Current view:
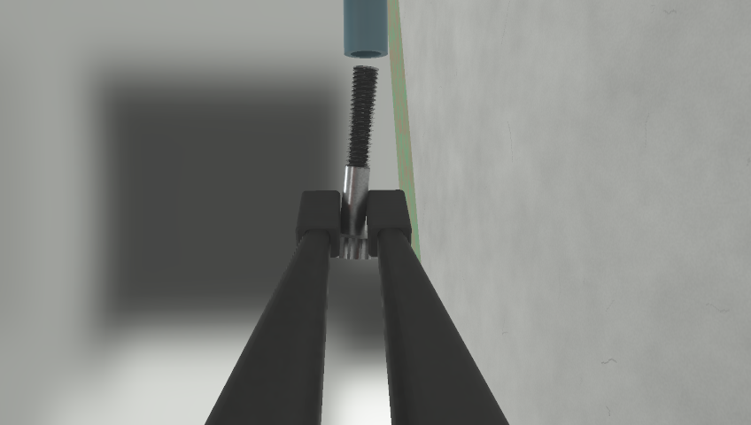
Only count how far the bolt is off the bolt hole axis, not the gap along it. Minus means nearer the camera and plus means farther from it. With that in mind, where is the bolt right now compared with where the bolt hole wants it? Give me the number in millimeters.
+4.5 mm
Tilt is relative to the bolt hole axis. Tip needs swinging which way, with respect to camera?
Away from the camera.
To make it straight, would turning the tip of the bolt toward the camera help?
No
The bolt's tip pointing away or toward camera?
toward
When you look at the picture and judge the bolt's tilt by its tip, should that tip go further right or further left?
The tip should go further left.
